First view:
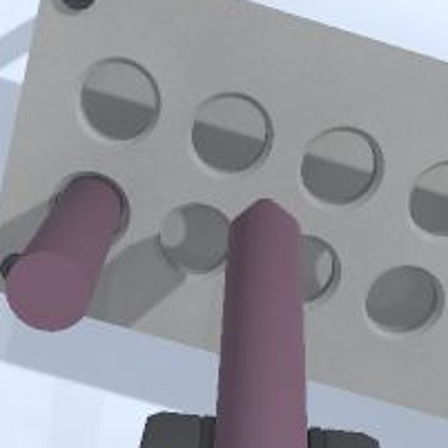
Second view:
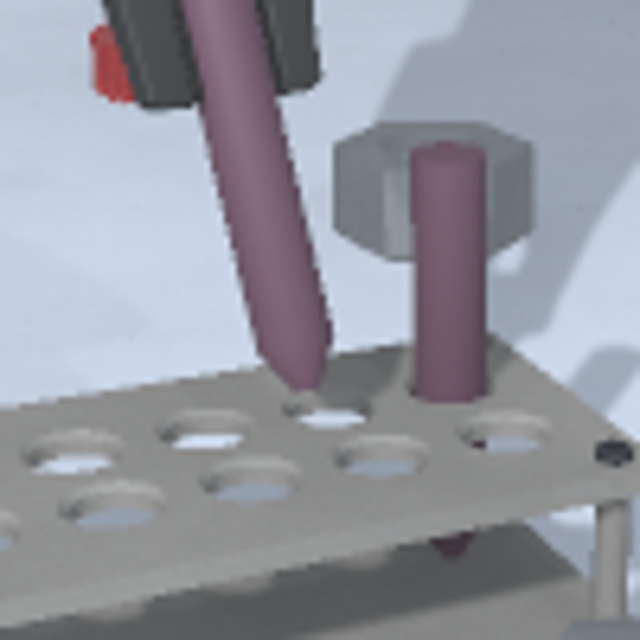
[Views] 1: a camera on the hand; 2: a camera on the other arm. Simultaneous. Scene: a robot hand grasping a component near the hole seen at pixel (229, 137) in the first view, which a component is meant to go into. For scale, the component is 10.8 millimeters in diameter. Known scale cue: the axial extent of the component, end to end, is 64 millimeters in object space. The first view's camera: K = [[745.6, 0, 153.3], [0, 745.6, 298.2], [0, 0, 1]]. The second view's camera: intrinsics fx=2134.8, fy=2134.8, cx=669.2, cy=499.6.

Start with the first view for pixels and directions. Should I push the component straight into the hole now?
No. Tilt the component's back end 3.1° to the right and 23.9° toward the top of the picture, pivoting on its tip. Shift the component 5.6 mm to the left and 9.1 mm toward the top of the picture. Then guide it straight in.
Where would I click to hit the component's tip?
[264, 206]
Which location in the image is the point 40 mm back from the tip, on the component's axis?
[260, 424]
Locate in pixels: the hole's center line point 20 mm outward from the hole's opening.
[233, 165]
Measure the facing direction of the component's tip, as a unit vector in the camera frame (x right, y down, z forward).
[0.11, -0.73, 0.68]
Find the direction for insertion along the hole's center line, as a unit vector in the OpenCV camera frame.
[0.06, -0.39, 0.92]
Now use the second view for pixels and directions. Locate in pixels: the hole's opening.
[382, 454]
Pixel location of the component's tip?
[307, 390]
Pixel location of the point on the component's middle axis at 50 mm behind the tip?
[219, 27]
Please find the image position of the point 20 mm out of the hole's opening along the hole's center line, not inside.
[379, 317]
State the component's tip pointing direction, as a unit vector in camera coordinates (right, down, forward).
[0.22, 0.97, 0.10]
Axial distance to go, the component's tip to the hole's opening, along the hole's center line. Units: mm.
8.0 mm
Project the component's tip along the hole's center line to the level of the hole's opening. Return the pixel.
[309, 444]
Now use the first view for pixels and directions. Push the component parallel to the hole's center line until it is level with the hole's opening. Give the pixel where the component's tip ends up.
[261, 193]
